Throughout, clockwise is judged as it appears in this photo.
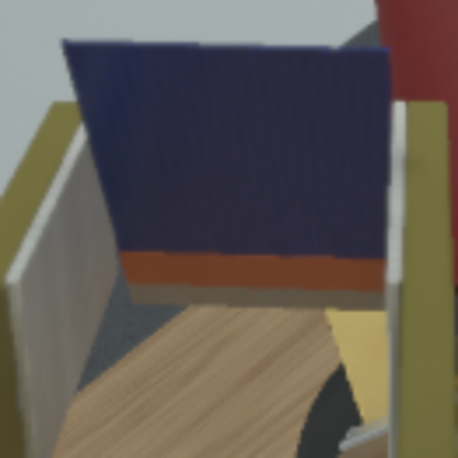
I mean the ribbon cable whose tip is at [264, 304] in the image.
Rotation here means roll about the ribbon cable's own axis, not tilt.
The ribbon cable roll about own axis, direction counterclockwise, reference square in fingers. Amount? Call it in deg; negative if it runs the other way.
-2
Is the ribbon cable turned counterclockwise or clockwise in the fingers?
clockwise
